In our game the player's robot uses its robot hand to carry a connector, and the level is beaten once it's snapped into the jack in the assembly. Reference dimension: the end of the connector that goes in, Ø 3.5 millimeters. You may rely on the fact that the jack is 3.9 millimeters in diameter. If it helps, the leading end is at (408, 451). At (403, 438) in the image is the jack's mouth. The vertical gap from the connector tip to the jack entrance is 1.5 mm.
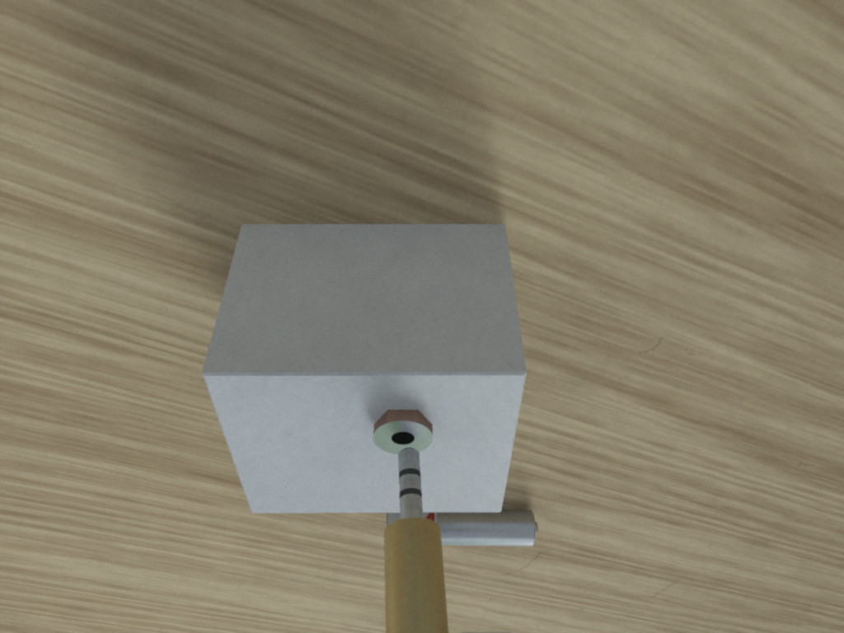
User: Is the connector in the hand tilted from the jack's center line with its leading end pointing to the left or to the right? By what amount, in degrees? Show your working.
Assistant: Leading end at (408, 451)
20 mm back along its center line: (414, 569)
If it were straight, that would be at (407, 569)
The difference has a component of 6.4 px to the right
At about 6.89 px/mm, that's 6.4 / 6.89 = 0.9 mm
Its tail end leans asin(0.9 / 20) = 3° that way, so its leading end points to the left
Answer: Left, 3°
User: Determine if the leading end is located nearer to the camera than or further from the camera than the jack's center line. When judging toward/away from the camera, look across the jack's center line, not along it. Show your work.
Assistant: Leading end at (408, 451), jack at (403, 438)
Gap along the axis ≈ 1.5 mm
Pushed straight in, it lands at (408, 443)
Its miss has a component of 5.9 px further from the camera
Scale that way ≈ 3.38 px/mm
Offset = 5.9 / 3.38 = 1.7 mm
Answer: Further
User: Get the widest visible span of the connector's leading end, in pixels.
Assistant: 15 px
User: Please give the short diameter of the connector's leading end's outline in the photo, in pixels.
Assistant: 8 px
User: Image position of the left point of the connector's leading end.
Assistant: (401, 451)
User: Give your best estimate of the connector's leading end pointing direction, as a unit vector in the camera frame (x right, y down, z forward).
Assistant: [-0.05, -0.73, 0.69]
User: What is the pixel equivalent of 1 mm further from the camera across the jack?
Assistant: 3.4
